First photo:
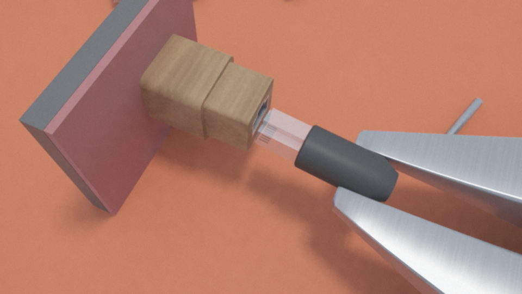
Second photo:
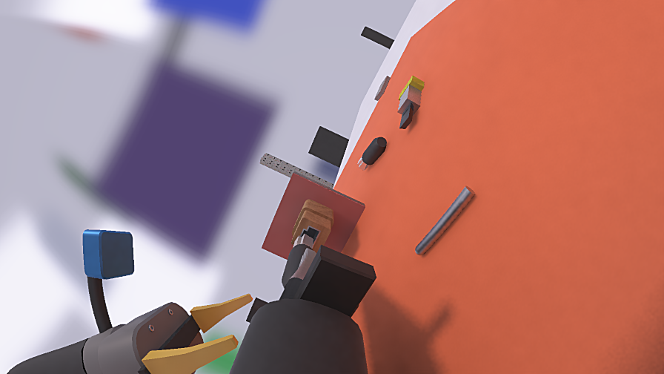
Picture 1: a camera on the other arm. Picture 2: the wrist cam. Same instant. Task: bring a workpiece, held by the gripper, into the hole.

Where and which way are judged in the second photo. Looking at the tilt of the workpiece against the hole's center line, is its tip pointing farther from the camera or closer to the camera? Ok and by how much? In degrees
closer, 3.9°
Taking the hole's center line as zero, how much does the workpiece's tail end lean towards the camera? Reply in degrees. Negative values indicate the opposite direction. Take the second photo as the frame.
-3.9
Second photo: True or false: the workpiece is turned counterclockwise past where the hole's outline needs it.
False
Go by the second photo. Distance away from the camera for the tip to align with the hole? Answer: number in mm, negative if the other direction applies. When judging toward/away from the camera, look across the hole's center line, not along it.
-4
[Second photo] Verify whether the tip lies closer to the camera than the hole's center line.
no
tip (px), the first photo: [263, 125]
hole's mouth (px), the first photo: [260, 116]
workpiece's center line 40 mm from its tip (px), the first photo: [374, 179]
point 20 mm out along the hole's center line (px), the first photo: [314, 137]
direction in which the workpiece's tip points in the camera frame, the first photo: [-0.88, -0.44, 0.16]
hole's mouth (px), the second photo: [310, 237]
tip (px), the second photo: [304, 242]
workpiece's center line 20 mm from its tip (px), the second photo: [300, 259]
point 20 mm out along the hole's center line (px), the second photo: [307, 250]
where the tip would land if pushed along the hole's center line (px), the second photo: [304, 240]
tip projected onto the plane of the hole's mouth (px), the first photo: [255, 121]
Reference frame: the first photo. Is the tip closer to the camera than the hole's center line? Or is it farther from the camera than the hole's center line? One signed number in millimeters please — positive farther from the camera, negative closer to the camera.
-4
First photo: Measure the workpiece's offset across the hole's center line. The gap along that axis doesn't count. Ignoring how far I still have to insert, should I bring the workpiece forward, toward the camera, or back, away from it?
I should bring it back.
